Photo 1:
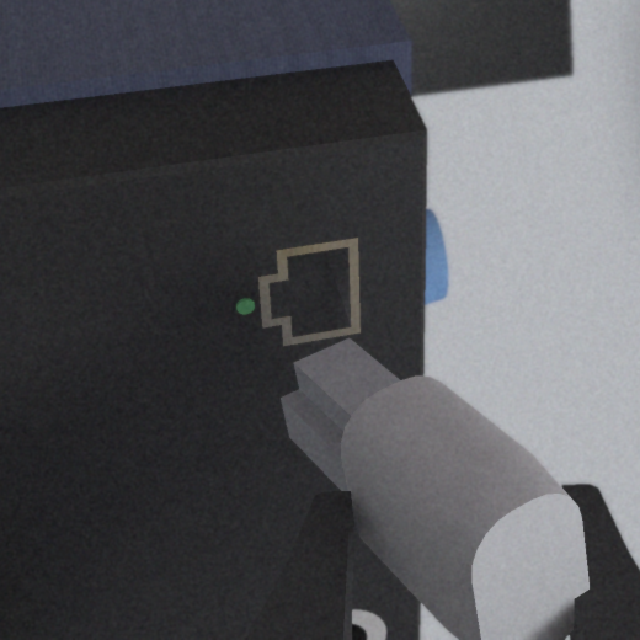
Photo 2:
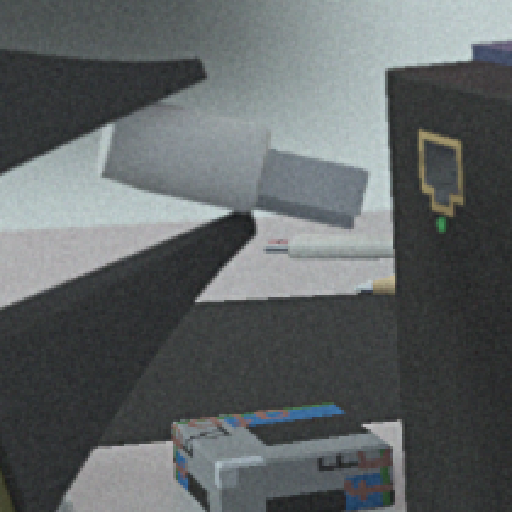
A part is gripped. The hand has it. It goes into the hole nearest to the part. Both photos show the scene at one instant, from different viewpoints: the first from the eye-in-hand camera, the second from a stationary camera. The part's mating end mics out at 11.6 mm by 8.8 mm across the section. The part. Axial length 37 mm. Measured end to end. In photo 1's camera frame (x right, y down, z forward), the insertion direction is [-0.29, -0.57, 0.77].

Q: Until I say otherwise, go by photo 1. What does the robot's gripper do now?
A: Swing the part's tail end 19° left and 10° away from the camera, pivoting on its leading end. Roll it 4° clockwise, as seen from its tail end. Move the part 2 mm right and 2 mm towards the camera. Then guide it straight in.

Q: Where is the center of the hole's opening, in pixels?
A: (319, 292)

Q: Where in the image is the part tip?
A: (330, 395)

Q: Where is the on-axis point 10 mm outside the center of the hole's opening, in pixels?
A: (338, 351)

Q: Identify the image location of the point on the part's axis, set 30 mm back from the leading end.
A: (487, 541)

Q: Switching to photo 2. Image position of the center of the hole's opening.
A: (440, 166)

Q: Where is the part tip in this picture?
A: (357, 191)

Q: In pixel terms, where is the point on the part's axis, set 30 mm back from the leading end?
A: (153, 146)

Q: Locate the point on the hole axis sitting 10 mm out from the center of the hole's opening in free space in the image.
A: (377, 173)

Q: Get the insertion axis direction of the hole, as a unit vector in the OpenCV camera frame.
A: [0.94, -0.08, 0.32]

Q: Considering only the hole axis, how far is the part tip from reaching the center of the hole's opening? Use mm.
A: 14 mm

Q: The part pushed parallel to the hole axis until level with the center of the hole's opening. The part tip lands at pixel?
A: (447, 181)

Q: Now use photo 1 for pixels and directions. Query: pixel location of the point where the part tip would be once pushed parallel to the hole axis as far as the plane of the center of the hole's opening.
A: (304, 310)

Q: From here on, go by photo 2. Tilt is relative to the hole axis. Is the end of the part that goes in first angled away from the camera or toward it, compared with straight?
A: toward

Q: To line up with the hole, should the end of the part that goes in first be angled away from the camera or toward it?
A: away

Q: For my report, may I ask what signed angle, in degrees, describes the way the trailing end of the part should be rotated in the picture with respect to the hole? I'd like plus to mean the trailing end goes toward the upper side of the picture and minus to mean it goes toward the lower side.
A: -19°

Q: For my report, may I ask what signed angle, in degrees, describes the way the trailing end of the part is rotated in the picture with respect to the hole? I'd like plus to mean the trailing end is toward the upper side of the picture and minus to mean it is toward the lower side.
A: +19°
